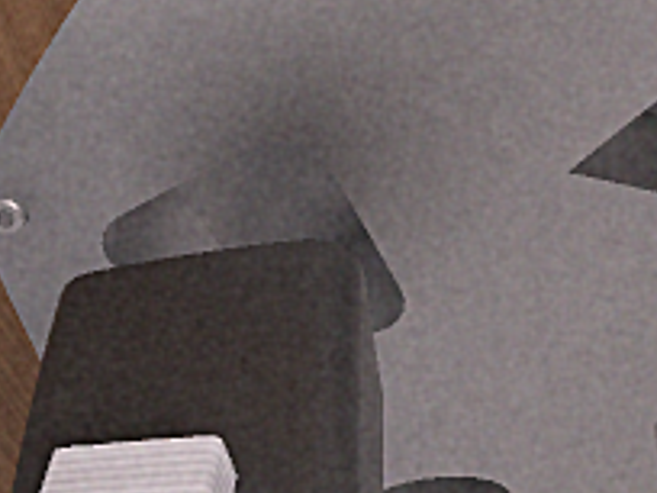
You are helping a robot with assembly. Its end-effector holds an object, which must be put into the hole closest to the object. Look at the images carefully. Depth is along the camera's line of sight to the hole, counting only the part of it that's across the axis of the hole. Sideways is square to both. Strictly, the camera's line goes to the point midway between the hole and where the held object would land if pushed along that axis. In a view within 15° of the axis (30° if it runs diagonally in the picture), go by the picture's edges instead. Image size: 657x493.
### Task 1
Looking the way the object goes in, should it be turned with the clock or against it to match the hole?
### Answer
Against it

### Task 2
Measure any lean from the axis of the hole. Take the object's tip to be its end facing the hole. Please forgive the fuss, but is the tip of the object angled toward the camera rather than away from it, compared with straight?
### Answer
Yes

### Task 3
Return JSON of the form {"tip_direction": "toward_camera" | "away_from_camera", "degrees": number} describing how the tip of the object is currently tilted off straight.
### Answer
{"tip_direction": "toward_camera", "degrees": 6}

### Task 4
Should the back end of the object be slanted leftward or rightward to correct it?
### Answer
It should be slanted leftward.

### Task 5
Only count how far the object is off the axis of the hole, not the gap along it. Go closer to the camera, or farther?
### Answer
Farther.

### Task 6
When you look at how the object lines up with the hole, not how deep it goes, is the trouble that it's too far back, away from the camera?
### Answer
No

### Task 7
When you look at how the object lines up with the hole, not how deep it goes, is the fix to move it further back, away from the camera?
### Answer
Yes
